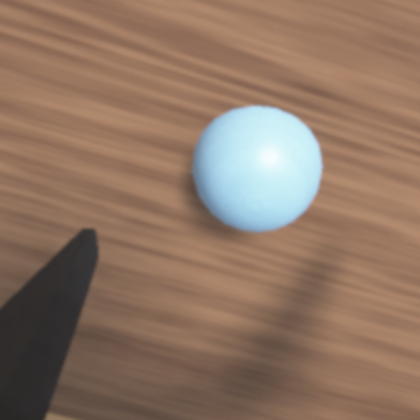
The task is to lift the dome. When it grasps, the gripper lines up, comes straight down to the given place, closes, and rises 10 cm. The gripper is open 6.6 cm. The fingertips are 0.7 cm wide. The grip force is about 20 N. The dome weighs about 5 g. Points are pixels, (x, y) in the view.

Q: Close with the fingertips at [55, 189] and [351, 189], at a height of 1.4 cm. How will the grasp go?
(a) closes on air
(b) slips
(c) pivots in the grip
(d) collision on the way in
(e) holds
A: b
